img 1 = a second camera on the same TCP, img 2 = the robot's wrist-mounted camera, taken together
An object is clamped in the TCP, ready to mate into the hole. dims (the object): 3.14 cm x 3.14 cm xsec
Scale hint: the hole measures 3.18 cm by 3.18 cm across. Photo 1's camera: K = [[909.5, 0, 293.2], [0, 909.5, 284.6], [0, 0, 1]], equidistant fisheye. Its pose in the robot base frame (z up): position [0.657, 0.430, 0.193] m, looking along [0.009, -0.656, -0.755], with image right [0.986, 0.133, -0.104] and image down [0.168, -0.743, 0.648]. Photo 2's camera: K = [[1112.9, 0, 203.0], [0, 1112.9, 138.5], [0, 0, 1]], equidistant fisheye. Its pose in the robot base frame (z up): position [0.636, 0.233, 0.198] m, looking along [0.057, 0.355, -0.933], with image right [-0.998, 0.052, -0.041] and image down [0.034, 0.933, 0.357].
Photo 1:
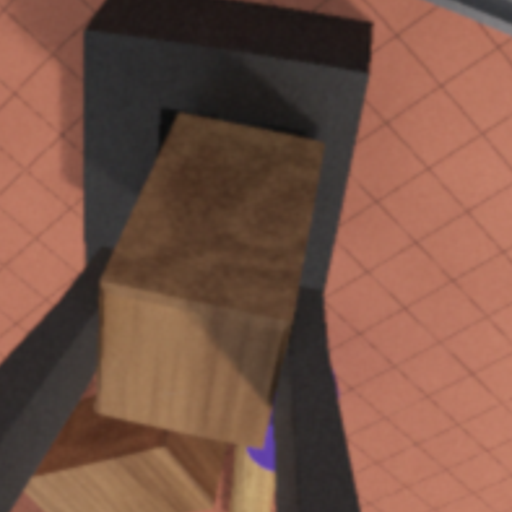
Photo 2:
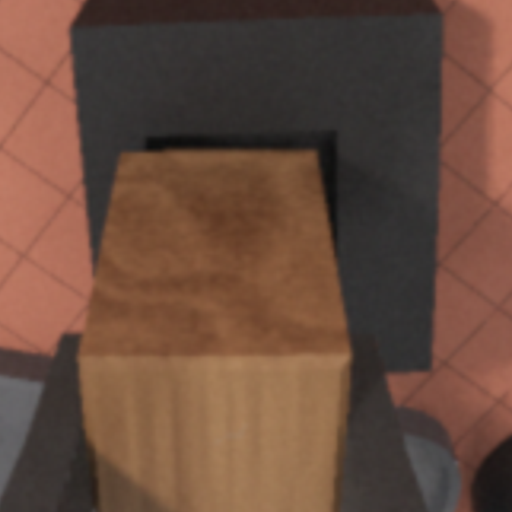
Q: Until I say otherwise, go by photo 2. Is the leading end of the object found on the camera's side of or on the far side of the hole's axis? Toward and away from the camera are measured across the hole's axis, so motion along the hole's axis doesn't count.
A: Far side
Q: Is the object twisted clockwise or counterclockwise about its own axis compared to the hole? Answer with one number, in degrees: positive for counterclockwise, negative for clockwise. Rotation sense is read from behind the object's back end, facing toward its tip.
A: -2
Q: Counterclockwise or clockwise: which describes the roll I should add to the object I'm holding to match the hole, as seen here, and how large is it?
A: Counterclockwise, 2°.
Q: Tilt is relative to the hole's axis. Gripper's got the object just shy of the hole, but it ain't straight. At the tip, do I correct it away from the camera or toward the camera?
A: Away
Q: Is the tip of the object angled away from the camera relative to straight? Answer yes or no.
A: no
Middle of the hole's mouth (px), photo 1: (226, 178)
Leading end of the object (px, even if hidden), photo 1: (242, 186)
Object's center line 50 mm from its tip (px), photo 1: (196, 334)
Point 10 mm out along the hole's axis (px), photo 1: (218, 204)
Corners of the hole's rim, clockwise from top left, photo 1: (160, 107), (306, 130), (286, 245), (154, 223)
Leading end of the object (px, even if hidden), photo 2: (219, 234)
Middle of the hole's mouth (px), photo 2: (243, 221)
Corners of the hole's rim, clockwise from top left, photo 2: (143, 136), (336, 130), (337, 299), (157, 304)
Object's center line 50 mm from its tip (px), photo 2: (216, 415)
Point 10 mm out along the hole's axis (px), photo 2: (243, 247)
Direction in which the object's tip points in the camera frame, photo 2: [0.02, -0.39, 0.92]
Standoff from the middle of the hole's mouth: 2.9 mm
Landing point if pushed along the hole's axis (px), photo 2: (219, 226)
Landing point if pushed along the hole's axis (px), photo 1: (244, 178)
